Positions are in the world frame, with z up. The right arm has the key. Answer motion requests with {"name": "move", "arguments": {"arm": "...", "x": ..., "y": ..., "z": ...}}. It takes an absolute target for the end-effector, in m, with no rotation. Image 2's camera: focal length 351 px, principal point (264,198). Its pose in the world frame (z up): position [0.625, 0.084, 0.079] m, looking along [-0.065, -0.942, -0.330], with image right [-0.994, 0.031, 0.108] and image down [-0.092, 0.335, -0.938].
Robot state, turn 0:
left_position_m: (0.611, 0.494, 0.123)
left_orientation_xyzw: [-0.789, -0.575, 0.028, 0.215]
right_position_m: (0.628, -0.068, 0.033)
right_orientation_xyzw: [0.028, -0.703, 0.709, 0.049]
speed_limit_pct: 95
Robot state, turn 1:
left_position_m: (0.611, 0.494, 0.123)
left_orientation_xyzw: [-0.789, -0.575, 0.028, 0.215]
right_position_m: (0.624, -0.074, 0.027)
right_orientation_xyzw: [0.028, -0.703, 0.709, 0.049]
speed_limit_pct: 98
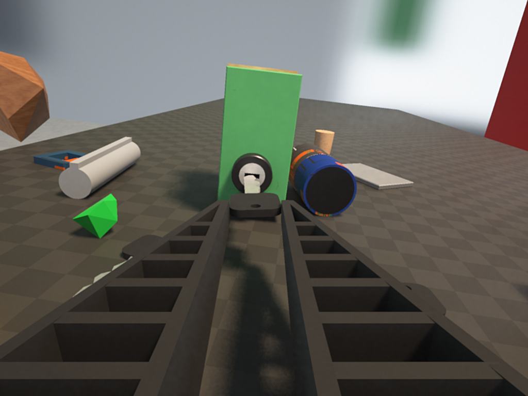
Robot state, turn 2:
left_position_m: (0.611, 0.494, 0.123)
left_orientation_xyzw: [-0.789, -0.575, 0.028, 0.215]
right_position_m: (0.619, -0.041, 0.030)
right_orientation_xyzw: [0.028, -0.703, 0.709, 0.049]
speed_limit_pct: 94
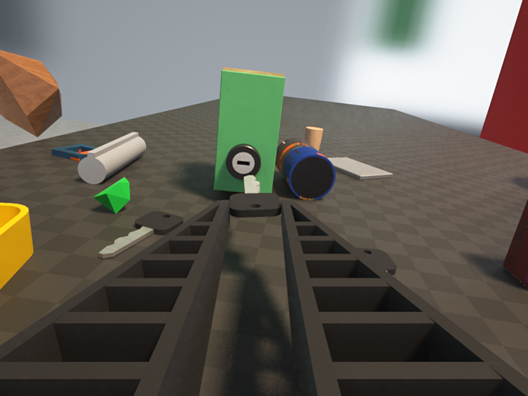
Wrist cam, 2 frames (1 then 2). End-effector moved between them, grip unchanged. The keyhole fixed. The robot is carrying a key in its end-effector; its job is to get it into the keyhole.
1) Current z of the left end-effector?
0.123
